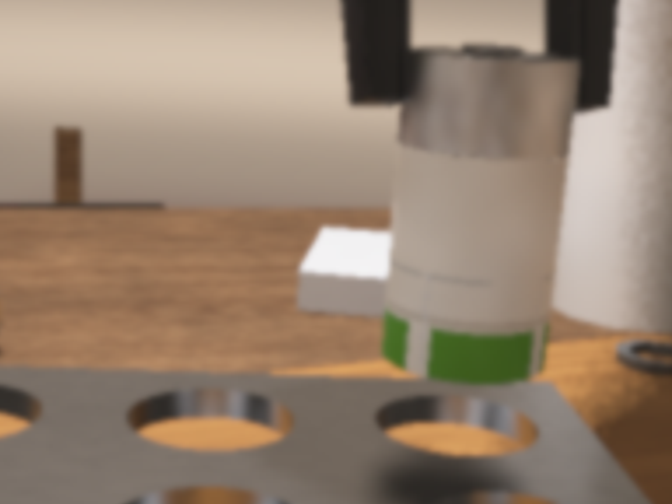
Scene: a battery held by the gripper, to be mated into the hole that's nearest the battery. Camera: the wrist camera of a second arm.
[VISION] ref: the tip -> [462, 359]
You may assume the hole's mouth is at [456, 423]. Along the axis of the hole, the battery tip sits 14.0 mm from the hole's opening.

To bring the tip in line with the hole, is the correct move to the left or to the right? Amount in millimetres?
0 mm
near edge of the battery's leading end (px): [459, 385]
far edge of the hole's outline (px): [459, 396]
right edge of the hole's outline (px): [539, 432]
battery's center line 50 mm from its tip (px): [486, 111]
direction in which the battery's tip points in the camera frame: [-0.06, 0.96, 0.27]
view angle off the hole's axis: 69°
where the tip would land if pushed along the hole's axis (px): [456, 423]
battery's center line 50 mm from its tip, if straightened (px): [486, 111]
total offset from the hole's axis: 0 mm
